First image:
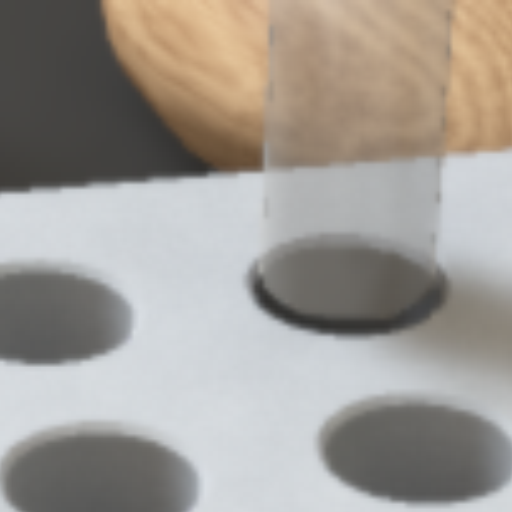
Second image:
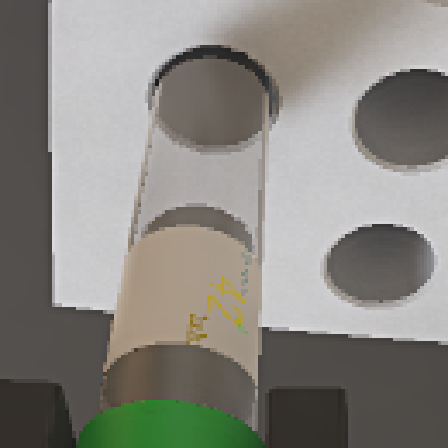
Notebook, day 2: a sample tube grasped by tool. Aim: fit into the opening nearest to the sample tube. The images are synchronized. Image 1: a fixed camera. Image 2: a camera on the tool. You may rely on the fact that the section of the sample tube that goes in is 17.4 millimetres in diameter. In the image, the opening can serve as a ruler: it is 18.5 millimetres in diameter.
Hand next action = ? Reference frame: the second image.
It's lined up and straight, so slide it straight in.
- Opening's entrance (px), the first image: x=347, y=284
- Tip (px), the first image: x=346, y=281
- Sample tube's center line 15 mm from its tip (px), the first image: x=354, y=143
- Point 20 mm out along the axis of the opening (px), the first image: x=357, y=98
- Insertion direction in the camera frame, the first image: [-0.01, 0.73, 0.68]
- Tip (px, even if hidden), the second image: x=212, y=102
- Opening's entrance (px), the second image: x=213, y=101
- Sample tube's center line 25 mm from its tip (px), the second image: x=199, y=211
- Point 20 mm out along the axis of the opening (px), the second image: x=203, y=186
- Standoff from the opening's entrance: 0 mm
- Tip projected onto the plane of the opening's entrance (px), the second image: x=212, y=101
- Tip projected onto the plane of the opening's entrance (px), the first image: x=346, y=283
